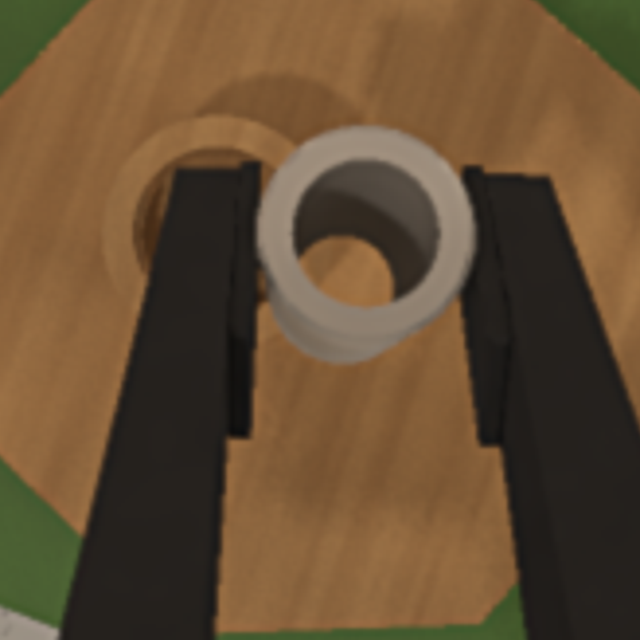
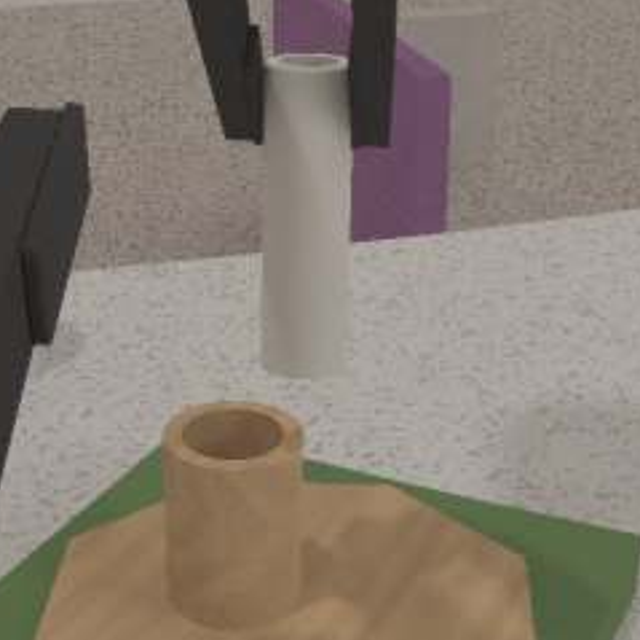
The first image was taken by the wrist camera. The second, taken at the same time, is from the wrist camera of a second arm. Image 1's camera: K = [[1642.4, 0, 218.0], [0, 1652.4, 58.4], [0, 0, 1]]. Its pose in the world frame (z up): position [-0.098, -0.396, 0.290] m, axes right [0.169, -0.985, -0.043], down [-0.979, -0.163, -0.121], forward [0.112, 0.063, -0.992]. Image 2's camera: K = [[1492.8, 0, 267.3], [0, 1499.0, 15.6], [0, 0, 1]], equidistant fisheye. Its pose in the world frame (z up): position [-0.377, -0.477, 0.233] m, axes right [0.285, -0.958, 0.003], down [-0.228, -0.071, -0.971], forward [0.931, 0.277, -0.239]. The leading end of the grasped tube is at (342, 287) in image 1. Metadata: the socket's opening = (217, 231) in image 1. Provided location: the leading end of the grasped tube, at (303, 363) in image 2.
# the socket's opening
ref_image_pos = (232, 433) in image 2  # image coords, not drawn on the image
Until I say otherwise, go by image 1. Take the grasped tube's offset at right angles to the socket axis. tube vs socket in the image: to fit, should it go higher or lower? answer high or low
high
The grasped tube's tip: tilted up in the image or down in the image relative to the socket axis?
Down
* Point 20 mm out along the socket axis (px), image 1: (210, 229)
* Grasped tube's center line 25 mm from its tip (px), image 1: (349, 271)
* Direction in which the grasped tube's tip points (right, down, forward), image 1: [0.04, 0.21, 0.98]
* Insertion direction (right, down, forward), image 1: [0.04, 0.12, 0.99]
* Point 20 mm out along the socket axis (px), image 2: (232, 355)
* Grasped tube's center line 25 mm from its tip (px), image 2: (305, 252)
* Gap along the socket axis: 22.6 mm
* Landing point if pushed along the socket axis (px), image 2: (301, 454)
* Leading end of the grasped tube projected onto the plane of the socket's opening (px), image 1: (336, 284)
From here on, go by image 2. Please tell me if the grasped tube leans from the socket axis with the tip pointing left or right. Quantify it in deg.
1° left
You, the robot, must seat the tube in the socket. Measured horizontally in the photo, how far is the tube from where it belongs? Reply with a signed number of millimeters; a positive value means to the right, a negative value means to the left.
+15.3 mm
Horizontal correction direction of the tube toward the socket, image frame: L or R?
L
